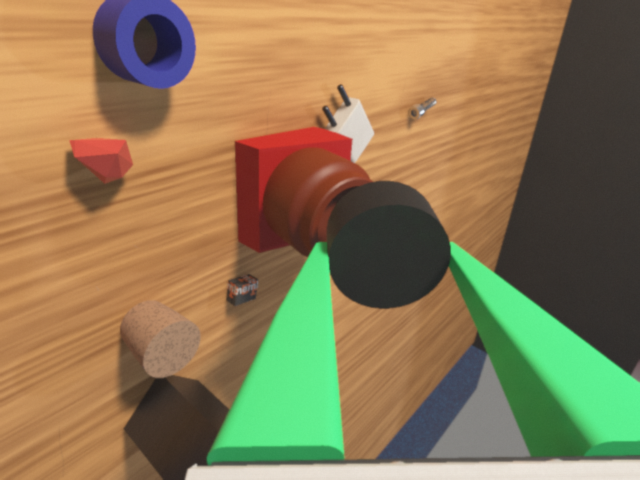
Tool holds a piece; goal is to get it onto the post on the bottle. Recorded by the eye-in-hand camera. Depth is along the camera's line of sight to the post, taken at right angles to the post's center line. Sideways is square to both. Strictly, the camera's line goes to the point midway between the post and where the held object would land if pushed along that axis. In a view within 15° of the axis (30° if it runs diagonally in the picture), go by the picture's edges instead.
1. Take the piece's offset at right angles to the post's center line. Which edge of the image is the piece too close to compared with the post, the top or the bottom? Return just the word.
top

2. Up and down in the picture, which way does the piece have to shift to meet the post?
Down

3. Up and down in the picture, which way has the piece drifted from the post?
Up

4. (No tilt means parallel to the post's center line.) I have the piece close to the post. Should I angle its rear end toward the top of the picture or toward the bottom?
Top

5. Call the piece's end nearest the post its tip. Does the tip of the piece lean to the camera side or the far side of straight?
It leans to the far side, by 26.9°.
